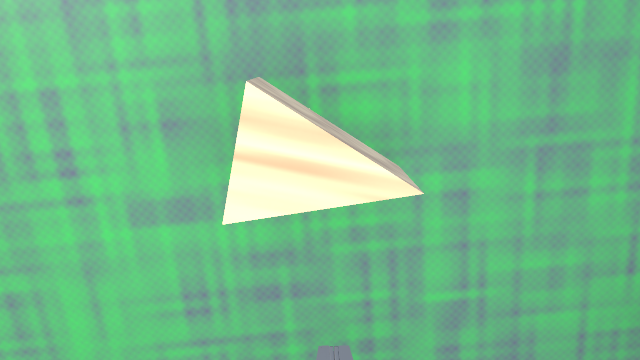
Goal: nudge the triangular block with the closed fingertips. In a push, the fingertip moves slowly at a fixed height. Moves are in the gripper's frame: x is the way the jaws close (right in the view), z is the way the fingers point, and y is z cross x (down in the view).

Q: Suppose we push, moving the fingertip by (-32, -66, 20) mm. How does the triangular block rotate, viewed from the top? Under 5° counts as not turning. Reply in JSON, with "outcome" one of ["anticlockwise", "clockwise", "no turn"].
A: {"outcome": "clockwise"}
